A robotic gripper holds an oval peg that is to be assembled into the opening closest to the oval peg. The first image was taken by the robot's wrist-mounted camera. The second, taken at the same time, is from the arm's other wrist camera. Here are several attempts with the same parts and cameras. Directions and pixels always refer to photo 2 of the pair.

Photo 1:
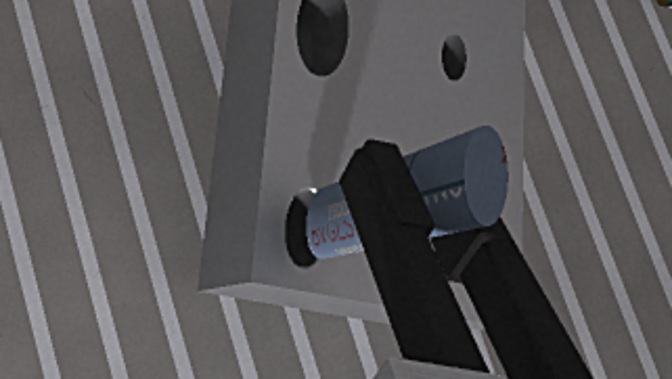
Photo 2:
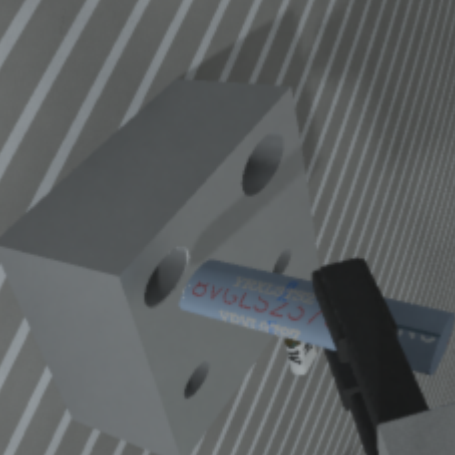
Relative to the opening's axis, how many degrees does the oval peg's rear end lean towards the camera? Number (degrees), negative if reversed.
0
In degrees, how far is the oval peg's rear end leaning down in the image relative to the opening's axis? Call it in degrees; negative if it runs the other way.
0
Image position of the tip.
(198, 284)
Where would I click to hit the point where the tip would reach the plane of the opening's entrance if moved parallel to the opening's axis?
(167, 276)

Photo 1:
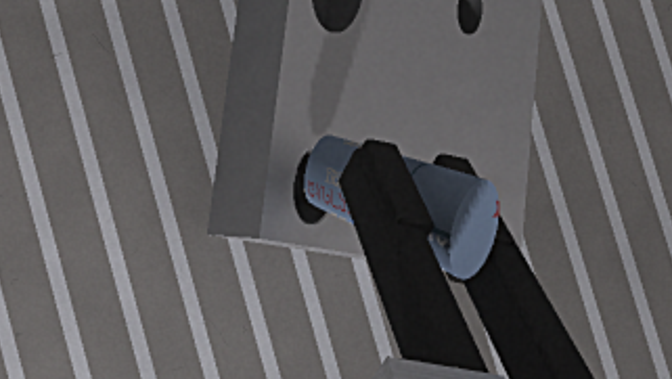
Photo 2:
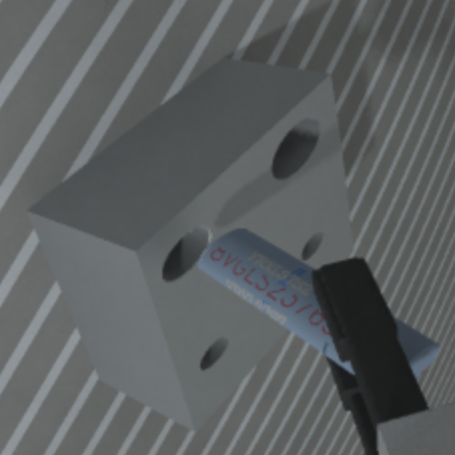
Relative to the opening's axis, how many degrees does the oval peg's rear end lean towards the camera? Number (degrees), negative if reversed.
8
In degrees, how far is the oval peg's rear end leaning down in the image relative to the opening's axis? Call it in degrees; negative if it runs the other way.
10
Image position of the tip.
(223, 249)
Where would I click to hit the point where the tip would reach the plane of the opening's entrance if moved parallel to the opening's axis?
(190, 237)

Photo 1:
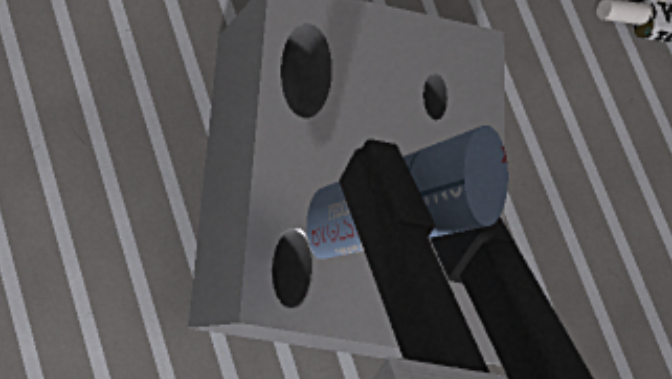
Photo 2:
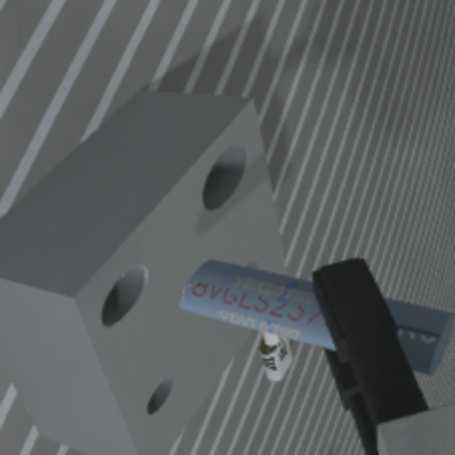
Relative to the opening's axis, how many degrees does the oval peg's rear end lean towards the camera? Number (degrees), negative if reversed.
1
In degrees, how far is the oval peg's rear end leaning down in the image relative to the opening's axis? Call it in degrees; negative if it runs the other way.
1
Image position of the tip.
(198, 284)
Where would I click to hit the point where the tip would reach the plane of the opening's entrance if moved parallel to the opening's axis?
(144, 272)

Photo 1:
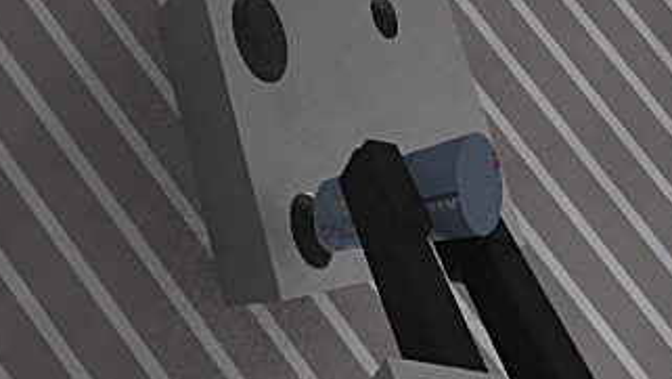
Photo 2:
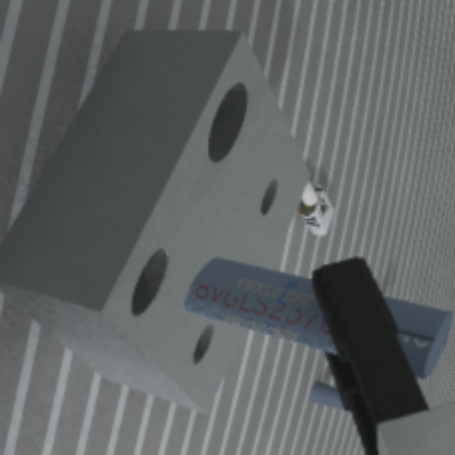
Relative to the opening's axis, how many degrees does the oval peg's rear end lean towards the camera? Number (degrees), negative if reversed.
4
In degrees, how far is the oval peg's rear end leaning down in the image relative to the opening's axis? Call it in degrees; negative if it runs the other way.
1
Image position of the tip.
(203, 283)
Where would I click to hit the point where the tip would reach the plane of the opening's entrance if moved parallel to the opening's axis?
(149, 271)

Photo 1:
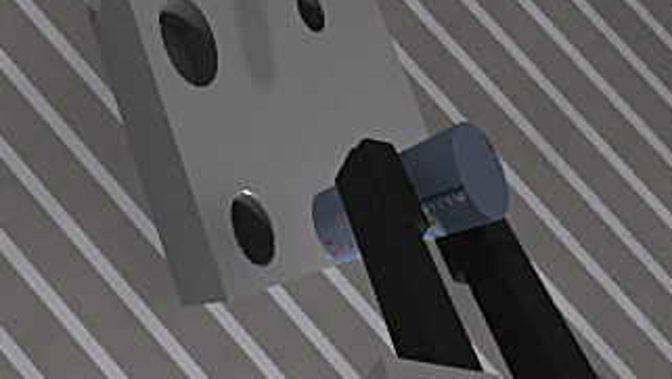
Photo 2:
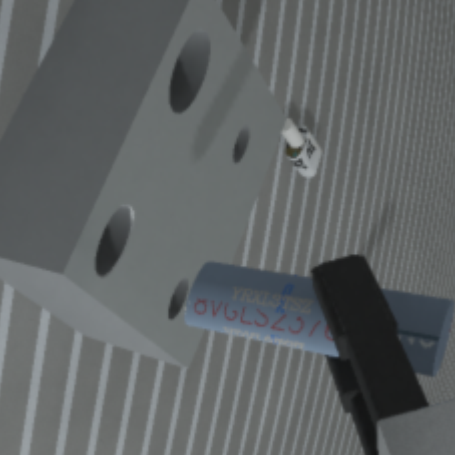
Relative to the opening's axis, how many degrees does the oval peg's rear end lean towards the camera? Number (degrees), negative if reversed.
1
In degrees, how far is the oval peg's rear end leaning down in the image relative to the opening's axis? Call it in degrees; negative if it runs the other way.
-3
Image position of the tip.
(199, 292)
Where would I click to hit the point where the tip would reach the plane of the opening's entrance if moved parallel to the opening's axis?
(123, 274)

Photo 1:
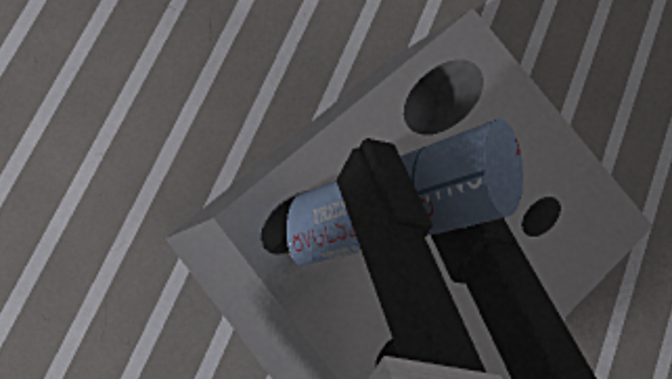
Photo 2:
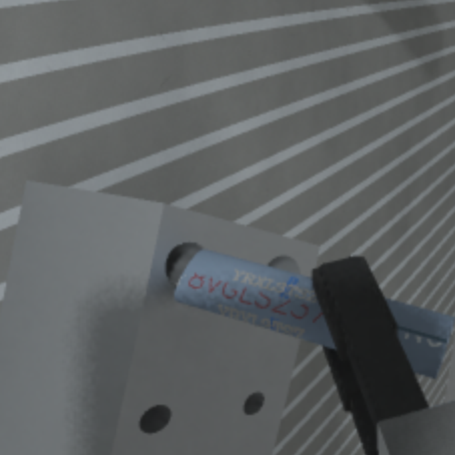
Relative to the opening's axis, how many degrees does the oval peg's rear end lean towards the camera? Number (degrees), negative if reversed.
-9
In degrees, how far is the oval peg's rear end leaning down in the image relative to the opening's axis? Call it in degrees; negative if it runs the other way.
2
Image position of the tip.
(191, 274)
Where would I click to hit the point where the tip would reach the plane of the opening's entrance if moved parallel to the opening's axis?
(186, 273)
